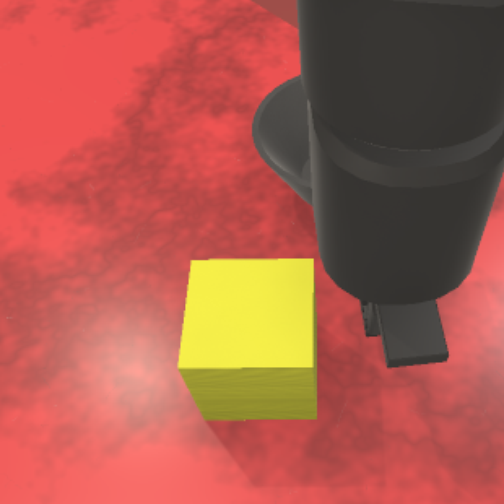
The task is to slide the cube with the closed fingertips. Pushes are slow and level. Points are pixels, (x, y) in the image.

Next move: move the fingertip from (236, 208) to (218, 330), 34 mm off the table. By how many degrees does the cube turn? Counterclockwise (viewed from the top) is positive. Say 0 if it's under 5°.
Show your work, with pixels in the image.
In the image, it goes mostly down.
The center of mass is at (256, 342). Projected to the push's height, it's at (254, 333).
The push's line passes left of the center of mass.
Pushing down, left of the center of mass, turns it counterclockwise.
Answer: 34
